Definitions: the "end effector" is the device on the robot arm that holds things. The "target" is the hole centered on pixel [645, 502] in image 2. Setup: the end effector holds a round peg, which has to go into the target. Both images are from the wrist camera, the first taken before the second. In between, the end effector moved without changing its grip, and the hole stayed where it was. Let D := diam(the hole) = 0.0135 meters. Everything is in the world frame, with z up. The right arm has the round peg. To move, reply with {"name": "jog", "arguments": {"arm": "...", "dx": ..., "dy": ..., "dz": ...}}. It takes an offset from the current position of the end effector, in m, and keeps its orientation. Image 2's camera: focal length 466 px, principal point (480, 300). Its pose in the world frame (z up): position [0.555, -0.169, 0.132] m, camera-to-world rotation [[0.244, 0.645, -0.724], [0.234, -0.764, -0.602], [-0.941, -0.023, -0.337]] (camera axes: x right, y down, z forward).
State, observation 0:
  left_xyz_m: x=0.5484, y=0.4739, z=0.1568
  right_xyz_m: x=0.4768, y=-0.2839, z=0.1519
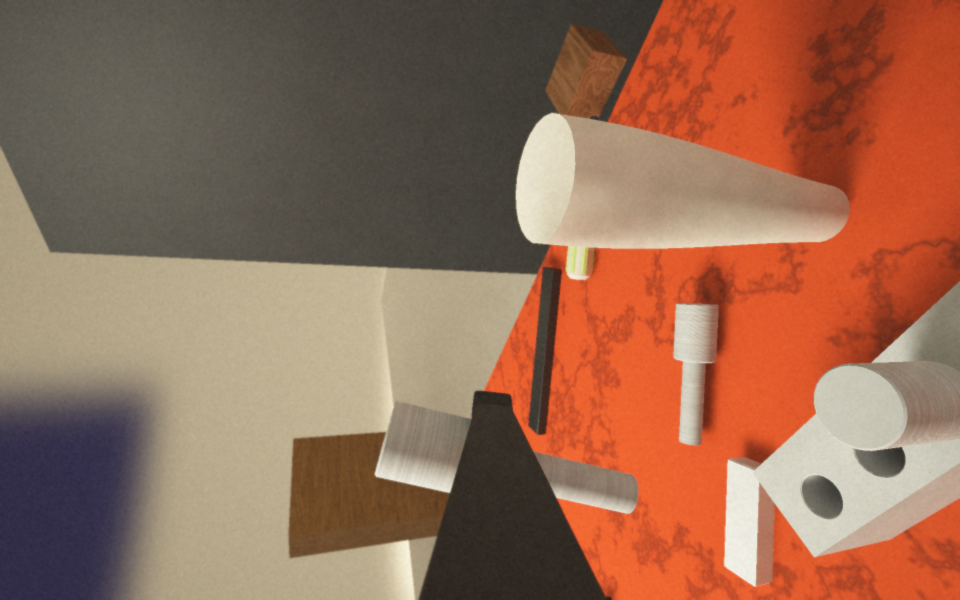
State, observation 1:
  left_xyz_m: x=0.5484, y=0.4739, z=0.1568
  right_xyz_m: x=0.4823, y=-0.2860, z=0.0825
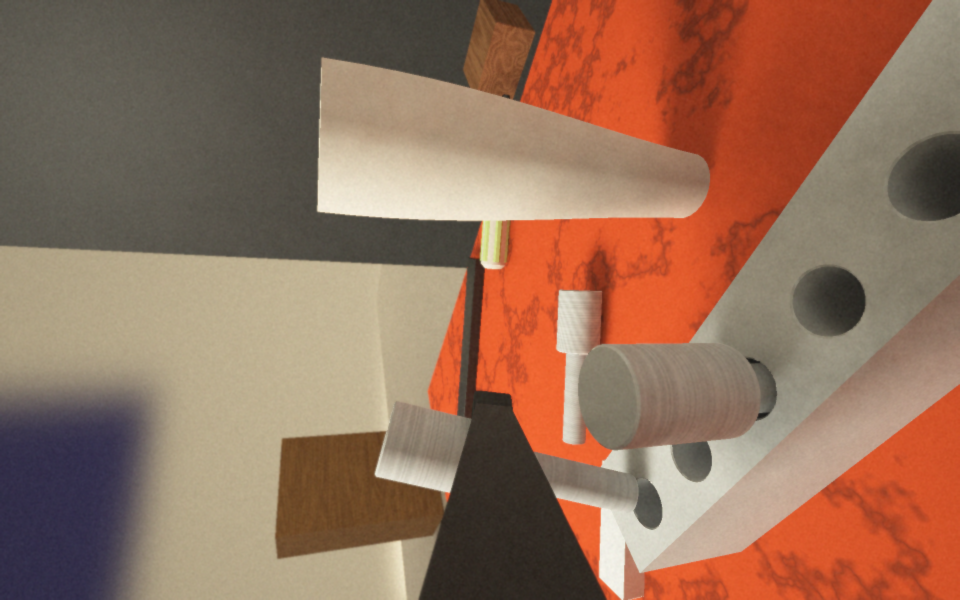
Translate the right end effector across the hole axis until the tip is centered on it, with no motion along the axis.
{"name": "jog", "arguments": {"arm": "right", "dx": 0.0040, "dy": 0.0014, "dz": 0.0000}}
